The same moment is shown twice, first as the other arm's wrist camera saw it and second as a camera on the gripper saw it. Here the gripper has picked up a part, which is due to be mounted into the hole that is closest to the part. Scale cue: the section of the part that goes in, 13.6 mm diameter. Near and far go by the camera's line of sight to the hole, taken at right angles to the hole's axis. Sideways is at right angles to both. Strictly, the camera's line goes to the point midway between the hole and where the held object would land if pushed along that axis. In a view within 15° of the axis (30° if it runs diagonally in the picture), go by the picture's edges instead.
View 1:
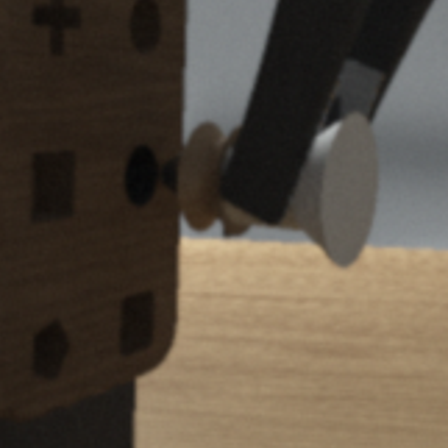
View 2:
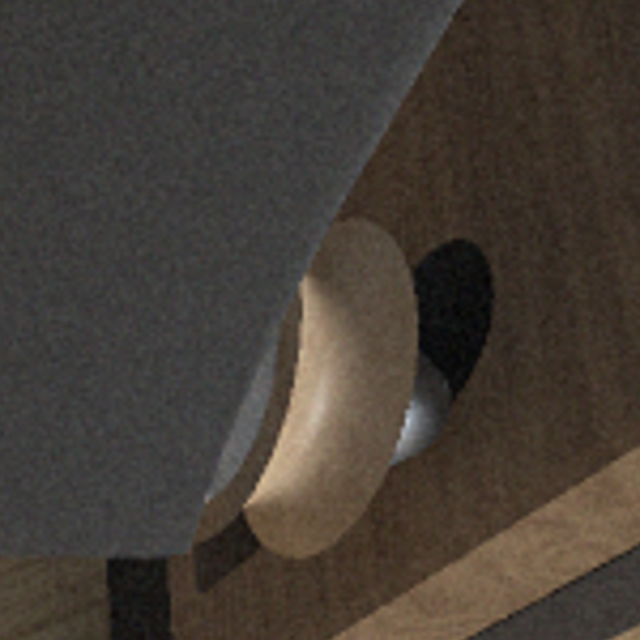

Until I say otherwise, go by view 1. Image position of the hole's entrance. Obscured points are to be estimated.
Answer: [141, 175]
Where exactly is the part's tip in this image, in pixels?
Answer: [166, 173]
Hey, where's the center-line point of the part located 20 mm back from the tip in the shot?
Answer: [239, 180]
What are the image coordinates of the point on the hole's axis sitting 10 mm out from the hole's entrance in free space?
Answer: [177, 179]
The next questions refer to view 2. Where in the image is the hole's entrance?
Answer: [435, 330]
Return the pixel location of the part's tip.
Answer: [427, 411]
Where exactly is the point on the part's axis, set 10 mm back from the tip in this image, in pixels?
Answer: [324, 393]
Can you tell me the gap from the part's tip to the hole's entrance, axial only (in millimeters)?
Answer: 2
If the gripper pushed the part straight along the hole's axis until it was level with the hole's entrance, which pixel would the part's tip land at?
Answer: [446, 415]
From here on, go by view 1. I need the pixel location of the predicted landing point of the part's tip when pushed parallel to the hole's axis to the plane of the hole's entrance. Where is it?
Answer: [160, 172]
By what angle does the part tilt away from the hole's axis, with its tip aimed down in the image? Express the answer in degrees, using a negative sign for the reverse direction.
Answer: 0
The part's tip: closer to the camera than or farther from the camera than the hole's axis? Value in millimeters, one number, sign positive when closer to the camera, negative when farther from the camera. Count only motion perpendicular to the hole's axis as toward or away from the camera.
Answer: -8
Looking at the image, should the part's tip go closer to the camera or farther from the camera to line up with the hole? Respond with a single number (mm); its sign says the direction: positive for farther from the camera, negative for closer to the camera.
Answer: -8
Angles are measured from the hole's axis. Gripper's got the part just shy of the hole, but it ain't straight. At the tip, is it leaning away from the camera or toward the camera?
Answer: Toward
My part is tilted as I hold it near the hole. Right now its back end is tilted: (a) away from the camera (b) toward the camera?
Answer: a
